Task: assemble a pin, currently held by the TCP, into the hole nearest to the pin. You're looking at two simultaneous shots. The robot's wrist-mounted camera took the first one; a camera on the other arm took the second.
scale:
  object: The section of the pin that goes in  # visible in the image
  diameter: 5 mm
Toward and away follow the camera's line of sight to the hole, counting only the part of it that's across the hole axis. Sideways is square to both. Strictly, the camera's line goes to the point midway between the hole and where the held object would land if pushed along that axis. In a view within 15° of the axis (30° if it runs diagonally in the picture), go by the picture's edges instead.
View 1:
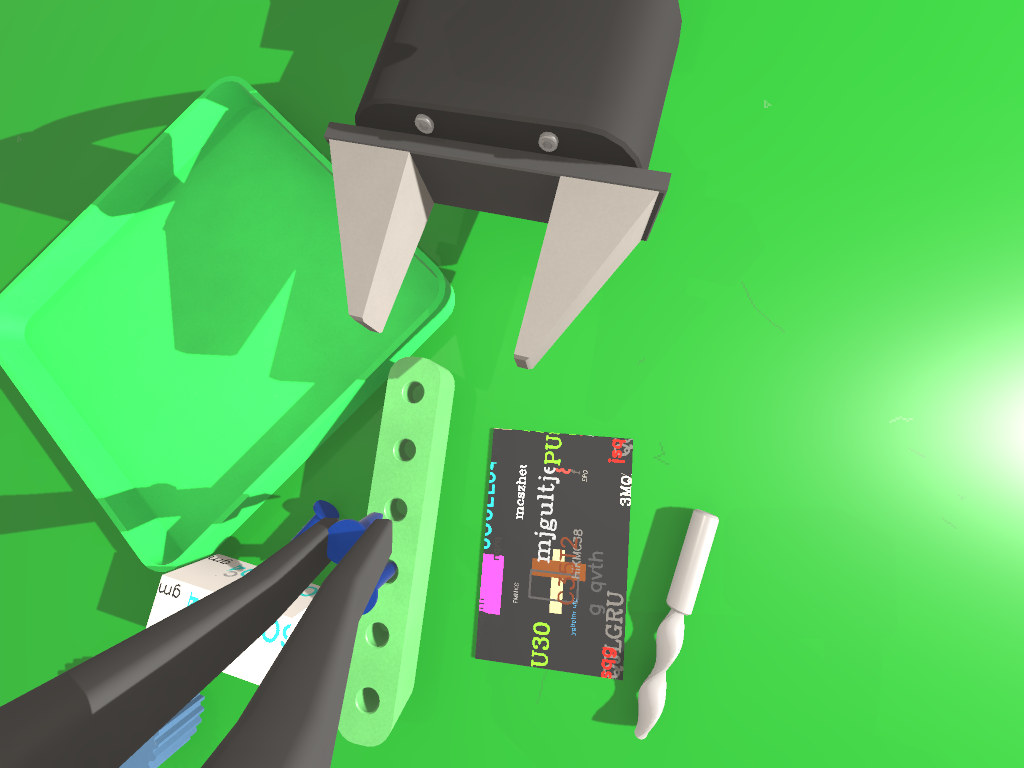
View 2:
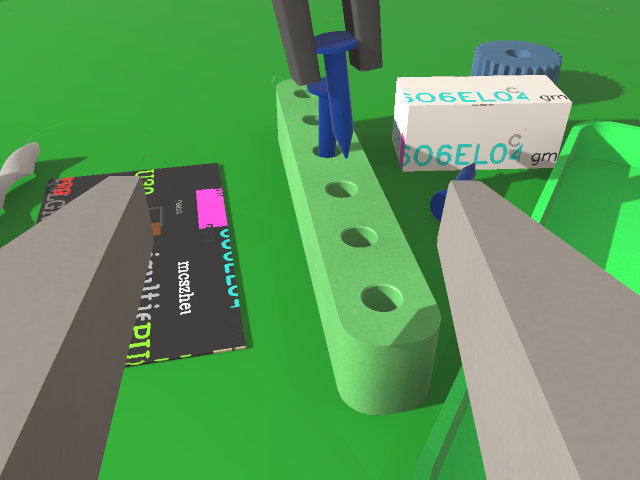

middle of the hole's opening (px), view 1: (395, 509)
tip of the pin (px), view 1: (381, 514)
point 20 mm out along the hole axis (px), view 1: (368, 523)
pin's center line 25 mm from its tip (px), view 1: (351, 537)
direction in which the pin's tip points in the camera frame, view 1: [-0.02, 0.10, 1.00]
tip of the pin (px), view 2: (346, 157)
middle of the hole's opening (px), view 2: (341, 188)
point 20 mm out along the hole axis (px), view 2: (343, 115)
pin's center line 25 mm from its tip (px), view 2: (335, 58)
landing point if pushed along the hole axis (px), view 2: (345, 188)
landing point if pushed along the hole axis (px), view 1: (393, 508)
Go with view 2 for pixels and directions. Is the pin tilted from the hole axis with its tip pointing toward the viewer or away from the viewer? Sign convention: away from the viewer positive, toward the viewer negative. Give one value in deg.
1
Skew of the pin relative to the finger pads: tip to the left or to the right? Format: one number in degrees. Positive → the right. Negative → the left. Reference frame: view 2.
0
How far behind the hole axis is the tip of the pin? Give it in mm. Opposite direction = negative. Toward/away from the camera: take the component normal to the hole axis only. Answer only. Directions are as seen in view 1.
0.7
